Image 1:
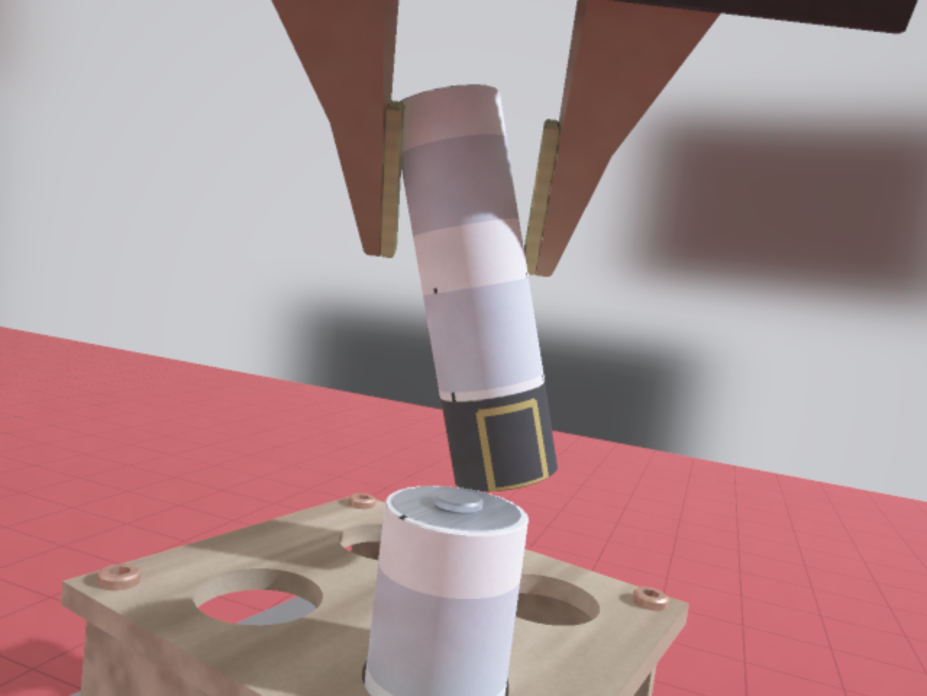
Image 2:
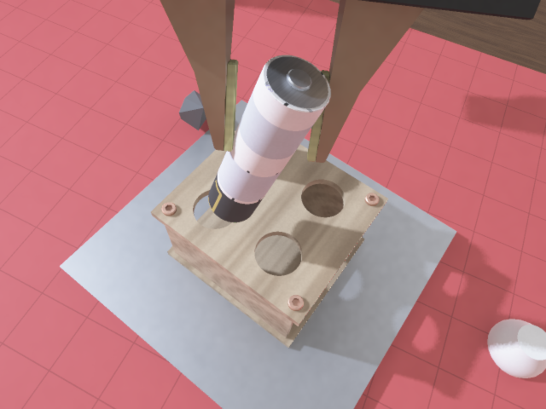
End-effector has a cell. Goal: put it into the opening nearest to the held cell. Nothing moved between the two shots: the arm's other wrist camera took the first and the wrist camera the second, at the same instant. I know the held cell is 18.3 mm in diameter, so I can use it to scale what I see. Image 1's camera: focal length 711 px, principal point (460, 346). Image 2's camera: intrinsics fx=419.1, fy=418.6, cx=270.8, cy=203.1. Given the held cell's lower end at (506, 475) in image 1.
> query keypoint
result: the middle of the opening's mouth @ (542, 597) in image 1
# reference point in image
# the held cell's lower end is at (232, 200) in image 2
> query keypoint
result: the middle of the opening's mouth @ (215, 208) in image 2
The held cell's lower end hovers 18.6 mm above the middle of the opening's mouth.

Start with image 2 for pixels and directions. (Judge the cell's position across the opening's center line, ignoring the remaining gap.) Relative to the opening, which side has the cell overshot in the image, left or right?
Right
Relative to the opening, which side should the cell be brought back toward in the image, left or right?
Left
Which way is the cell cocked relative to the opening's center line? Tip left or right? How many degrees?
16 degrees left
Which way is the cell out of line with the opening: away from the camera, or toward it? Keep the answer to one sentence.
It is out of line toward the camera.
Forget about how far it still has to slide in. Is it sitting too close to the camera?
Yes
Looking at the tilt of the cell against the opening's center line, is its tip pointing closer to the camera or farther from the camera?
Farther
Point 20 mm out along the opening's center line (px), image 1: (558, 483)
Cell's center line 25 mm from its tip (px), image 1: (483, 335)
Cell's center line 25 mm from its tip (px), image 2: (251, 166)
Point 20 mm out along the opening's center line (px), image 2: (212, 183)
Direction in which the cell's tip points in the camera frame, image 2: [-0.33, 0.45, 0.83]
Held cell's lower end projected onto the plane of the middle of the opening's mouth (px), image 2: (233, 223)
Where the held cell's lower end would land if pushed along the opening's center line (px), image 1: (493, 577)
